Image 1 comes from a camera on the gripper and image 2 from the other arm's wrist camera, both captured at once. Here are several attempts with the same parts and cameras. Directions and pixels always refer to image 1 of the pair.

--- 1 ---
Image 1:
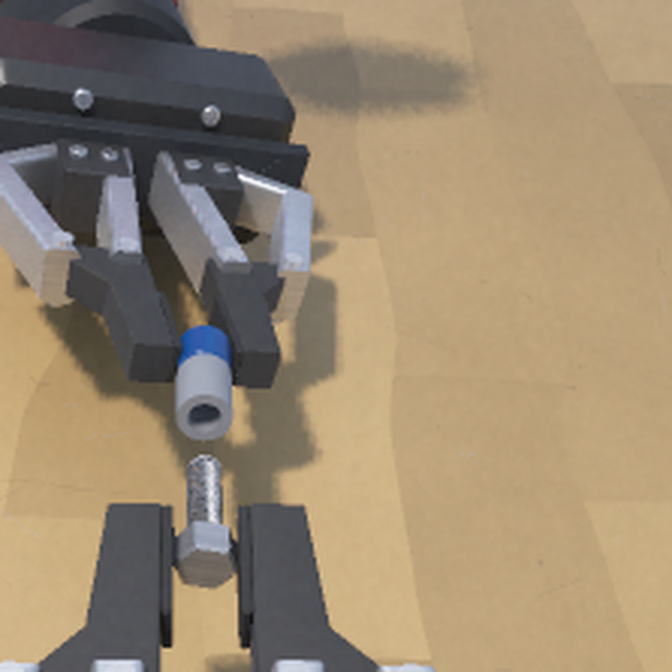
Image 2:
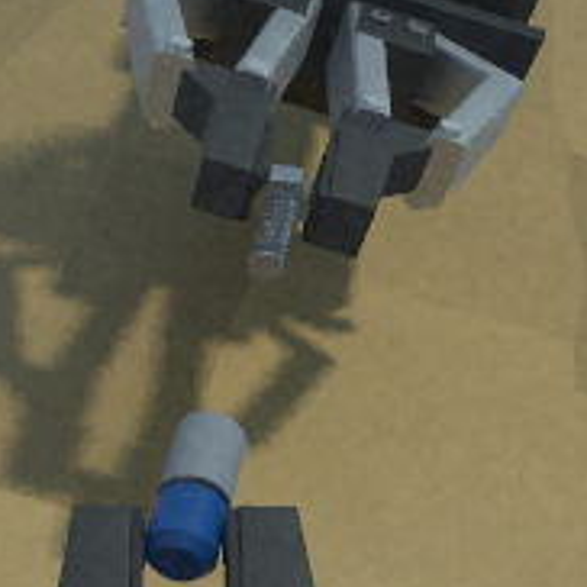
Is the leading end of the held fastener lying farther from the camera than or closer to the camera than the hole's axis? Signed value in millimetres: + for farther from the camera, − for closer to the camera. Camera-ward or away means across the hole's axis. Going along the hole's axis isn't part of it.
-12
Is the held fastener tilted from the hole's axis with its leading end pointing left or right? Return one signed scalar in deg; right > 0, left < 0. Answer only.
0
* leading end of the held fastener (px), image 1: (204, 468)
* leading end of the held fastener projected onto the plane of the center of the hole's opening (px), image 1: (203, 368)
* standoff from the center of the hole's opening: 30 mm

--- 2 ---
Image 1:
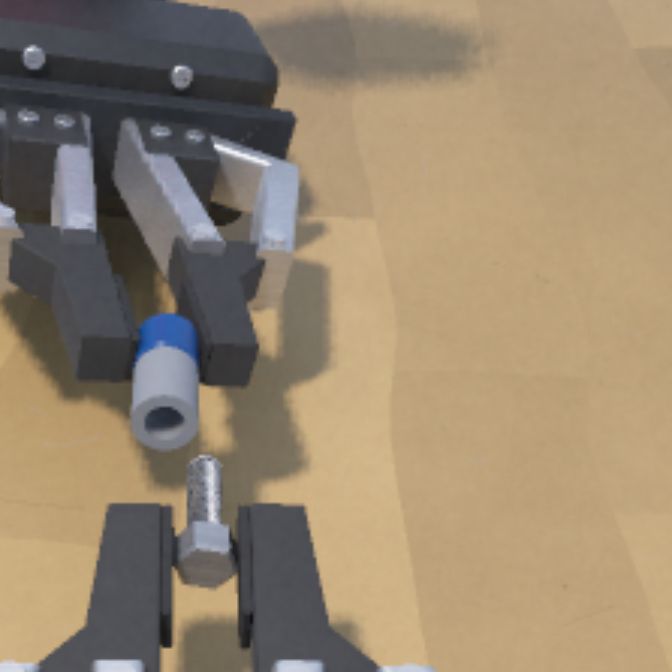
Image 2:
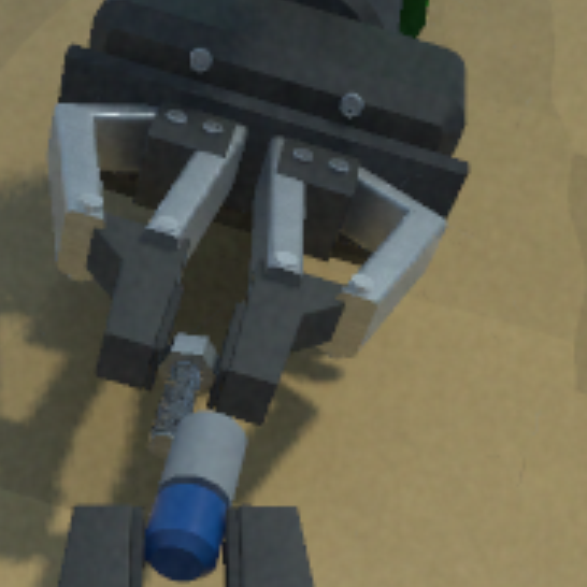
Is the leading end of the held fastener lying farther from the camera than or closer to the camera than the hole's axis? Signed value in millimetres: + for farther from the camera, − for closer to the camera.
+8
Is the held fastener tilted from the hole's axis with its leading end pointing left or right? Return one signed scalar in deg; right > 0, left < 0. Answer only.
0
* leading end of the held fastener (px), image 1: (204, 468)
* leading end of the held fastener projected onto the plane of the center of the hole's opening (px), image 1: (204, 458)
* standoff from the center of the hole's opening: 3 mm

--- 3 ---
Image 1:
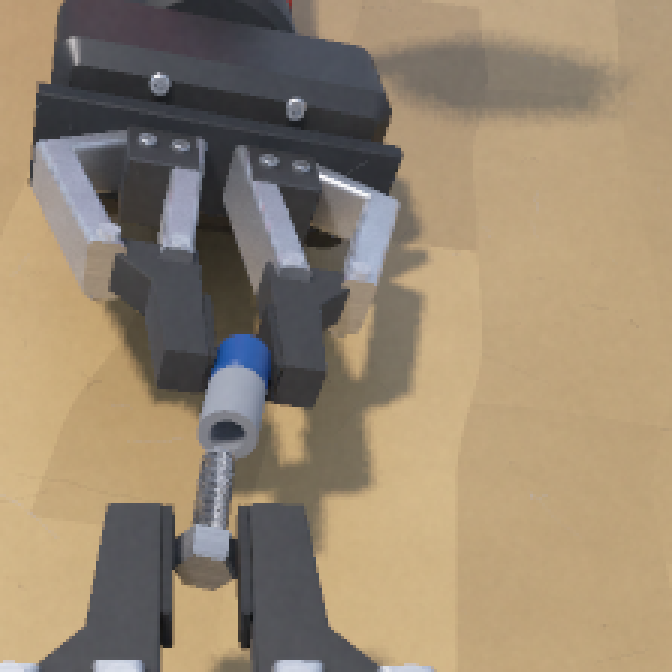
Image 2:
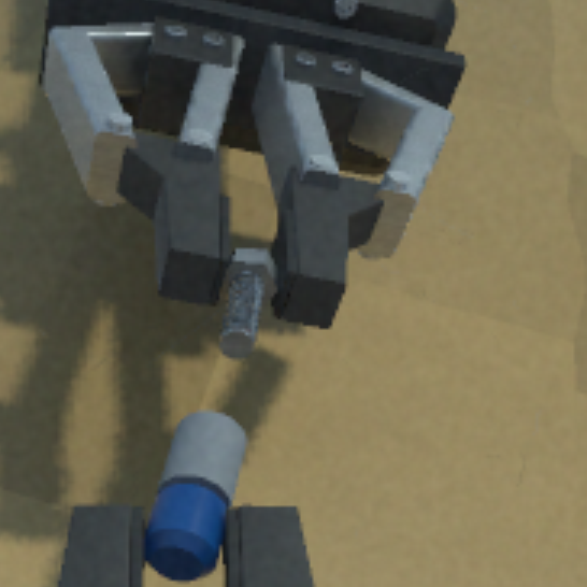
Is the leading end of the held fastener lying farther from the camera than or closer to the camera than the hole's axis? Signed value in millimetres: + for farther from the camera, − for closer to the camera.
-7
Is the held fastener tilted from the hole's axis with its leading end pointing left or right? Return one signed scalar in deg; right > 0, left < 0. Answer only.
-3
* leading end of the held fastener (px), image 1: (218, 459)
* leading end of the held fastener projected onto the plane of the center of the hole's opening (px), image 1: (230, 405)
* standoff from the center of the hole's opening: 15 mm

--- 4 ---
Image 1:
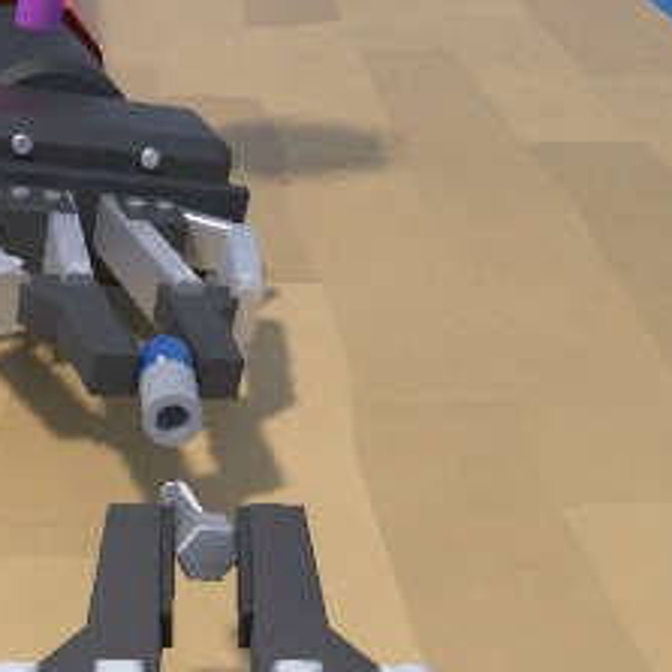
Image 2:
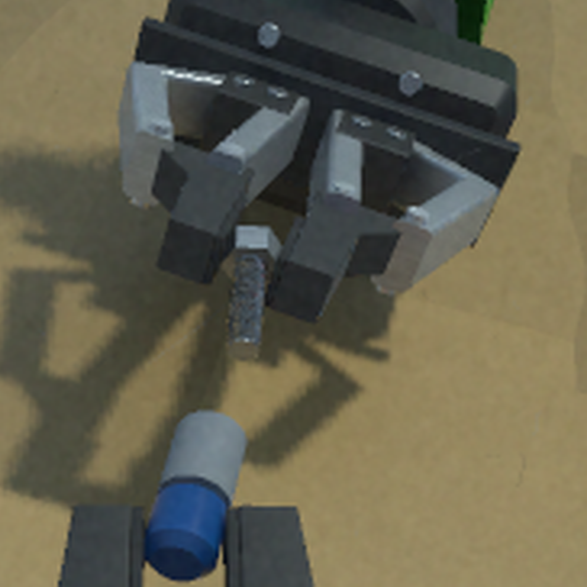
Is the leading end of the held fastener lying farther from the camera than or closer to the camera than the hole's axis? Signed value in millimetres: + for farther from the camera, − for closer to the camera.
+1
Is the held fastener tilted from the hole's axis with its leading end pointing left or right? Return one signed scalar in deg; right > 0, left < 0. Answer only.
-10
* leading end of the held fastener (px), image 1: (175, 496)
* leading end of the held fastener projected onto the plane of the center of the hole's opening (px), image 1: (166, 426)
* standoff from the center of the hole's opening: 24 mm
